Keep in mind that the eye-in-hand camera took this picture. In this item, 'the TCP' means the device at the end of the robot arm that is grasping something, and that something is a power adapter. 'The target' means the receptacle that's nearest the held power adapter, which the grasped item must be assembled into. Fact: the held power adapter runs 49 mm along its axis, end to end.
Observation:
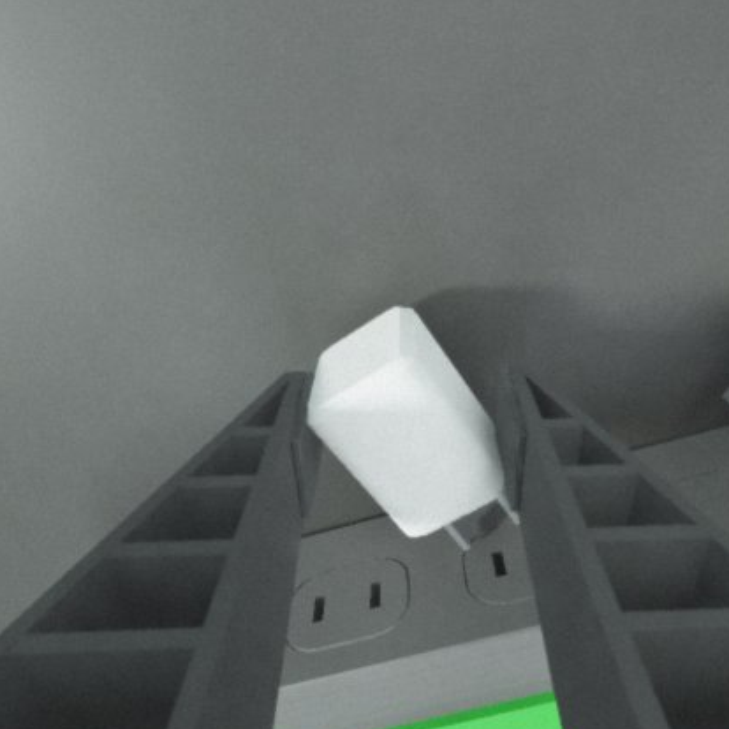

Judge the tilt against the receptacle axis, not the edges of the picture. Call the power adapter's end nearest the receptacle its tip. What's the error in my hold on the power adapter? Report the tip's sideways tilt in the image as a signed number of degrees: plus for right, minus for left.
17°

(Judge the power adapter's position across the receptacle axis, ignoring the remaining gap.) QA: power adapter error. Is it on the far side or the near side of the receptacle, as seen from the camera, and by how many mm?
Far side, 7.8 mm

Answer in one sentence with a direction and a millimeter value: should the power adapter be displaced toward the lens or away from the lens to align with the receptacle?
It should be displaced 7.8 mm toward the lens.

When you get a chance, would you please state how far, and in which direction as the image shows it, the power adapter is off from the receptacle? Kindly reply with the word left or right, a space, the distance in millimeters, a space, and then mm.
left 5.6 mm

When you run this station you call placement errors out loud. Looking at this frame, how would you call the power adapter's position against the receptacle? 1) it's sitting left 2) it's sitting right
1
